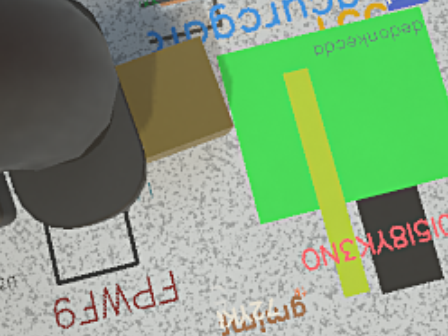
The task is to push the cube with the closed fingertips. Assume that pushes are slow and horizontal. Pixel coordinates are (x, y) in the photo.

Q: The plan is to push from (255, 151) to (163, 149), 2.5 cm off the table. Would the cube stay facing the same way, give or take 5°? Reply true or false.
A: false
